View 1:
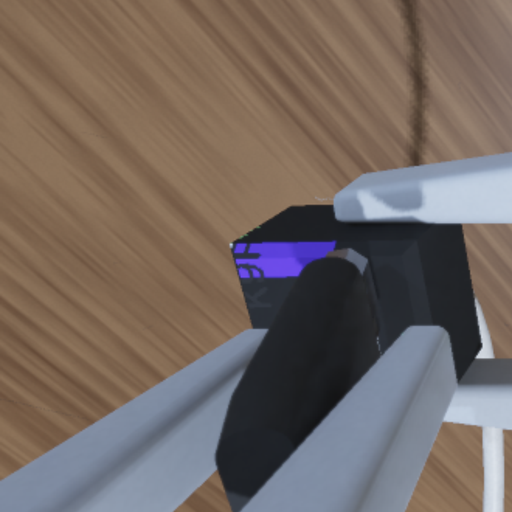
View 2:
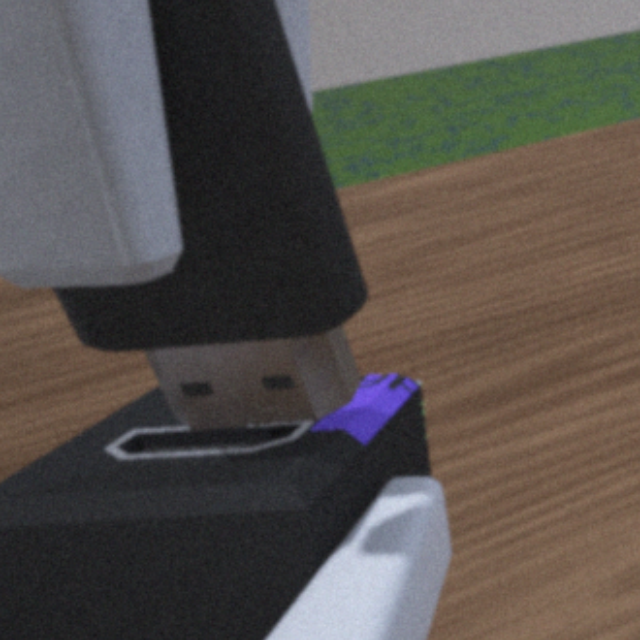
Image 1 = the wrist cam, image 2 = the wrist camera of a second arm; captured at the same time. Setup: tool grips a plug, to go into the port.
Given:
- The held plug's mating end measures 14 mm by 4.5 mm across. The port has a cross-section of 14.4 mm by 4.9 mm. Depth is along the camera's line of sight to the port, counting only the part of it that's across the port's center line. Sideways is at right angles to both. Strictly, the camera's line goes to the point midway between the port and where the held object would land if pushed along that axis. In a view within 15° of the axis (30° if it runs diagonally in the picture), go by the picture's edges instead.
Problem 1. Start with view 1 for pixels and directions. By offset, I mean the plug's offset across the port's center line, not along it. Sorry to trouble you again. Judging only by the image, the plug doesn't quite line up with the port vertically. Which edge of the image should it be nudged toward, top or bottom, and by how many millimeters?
Bottom, 2.9 mm
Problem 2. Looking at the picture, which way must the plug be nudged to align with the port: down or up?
Down
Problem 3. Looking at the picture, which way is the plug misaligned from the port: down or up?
Up
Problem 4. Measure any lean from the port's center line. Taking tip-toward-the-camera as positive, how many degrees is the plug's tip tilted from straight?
-13 degrees
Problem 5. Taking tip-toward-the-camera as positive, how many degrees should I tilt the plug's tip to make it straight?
13 degrees
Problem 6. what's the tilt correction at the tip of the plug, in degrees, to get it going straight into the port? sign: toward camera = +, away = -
+13°
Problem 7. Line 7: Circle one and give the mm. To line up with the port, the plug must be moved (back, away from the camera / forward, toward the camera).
Back, away from the camera, 8.5 mm
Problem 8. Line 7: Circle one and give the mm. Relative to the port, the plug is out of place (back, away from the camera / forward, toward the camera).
Forward, toward the camera, 8.5 mm
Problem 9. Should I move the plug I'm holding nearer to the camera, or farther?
I should move it farther.
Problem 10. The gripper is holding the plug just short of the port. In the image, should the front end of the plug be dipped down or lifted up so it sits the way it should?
down
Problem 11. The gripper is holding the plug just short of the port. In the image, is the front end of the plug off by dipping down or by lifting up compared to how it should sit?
up
